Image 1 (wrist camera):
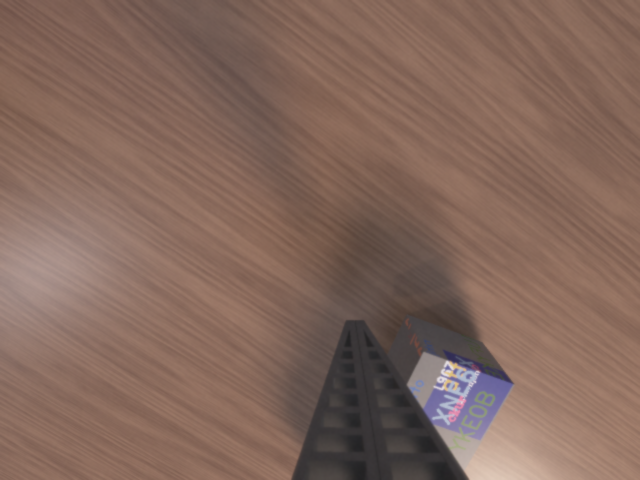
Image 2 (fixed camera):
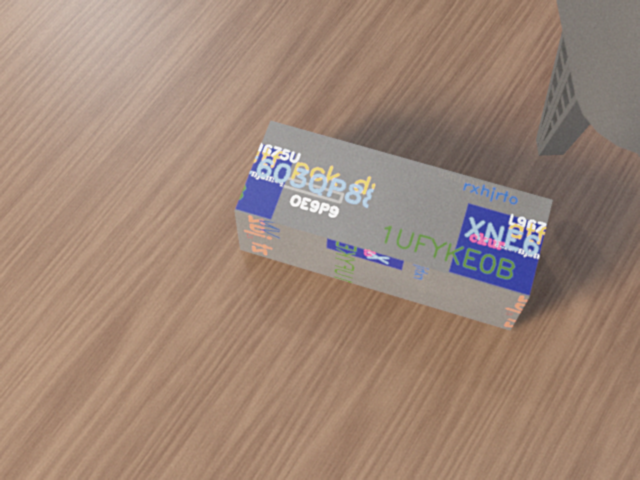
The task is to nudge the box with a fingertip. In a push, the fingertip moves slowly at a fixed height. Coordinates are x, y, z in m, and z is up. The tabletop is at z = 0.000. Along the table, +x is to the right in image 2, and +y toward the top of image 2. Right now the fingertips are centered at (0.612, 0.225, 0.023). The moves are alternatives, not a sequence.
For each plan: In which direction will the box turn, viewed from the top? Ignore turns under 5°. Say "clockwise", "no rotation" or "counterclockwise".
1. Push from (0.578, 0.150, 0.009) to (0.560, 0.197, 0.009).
counterclockwise
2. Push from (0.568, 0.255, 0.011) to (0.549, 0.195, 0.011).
counterclockwise
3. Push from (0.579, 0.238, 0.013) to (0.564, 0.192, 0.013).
clockwise
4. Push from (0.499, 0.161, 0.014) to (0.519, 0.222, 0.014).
clockwise
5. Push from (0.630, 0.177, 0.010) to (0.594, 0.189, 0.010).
no rotation
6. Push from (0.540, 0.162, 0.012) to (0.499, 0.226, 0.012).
clockwise
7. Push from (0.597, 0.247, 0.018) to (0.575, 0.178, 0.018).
clockwise
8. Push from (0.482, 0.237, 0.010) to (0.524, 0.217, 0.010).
no rotation
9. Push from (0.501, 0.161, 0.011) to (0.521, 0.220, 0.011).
clockwise
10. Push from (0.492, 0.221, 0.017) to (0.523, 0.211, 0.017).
no rotation
